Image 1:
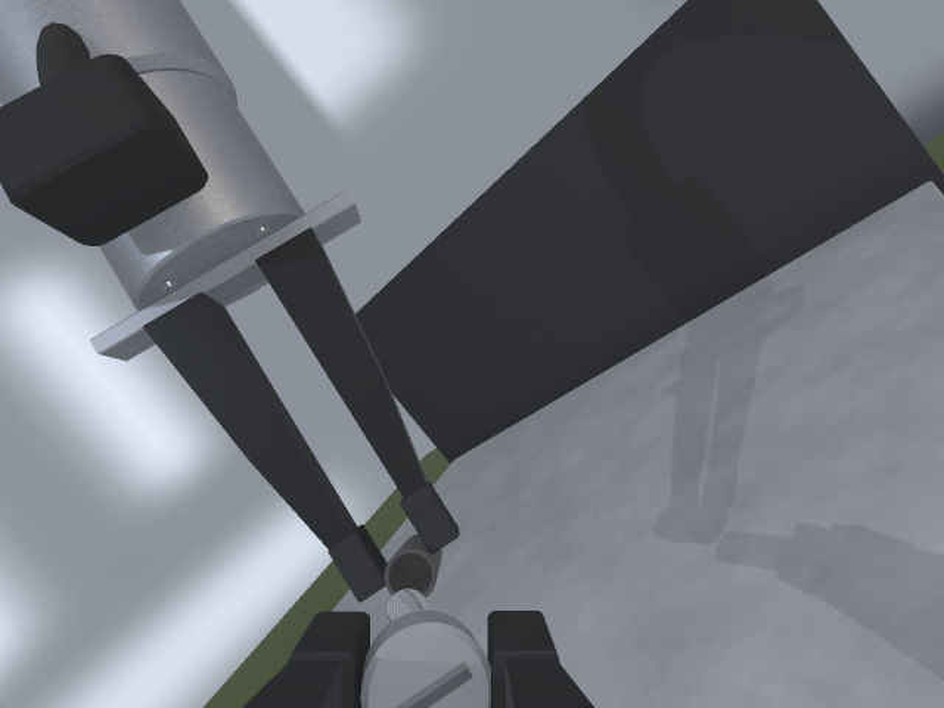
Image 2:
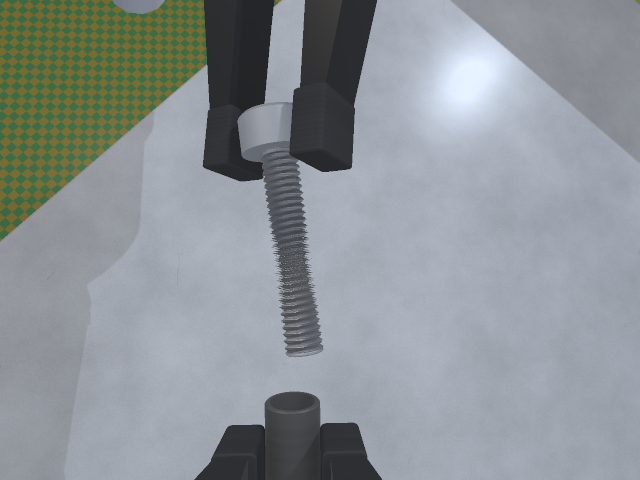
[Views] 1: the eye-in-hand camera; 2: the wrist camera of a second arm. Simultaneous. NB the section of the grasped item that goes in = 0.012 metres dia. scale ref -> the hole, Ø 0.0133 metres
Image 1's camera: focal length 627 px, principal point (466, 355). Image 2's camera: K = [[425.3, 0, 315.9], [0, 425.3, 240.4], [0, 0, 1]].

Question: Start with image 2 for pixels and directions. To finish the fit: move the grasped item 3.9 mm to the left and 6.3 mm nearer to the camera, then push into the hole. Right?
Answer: No. Tilt the grasped item's back end 7 degrees to the right and 4 degrees nearer to the camera, pivoting on its leading end. Then make that move, and push it straight in.
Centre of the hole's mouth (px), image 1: (410, 575)
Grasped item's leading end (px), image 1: (407, 609)
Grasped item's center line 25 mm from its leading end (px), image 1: (412, 630)
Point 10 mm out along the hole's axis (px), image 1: (407, 581)
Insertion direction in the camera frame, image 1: [-0.01, 0.19, 0.98]
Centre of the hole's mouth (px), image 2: (292, 401)
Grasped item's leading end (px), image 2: (304, 352)
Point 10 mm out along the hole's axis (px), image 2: (291, 366)
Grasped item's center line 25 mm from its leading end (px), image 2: (294, 270)
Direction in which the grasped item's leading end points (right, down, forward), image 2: [0.13, 0.99, -0.05]
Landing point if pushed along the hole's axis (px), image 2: (305, 392)
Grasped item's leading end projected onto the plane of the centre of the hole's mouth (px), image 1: (411, 601)

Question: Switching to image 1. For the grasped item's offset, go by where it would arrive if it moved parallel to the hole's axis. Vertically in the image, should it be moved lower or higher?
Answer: Higher

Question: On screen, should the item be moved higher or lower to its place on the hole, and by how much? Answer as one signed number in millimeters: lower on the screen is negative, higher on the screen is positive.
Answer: +7.4 mm
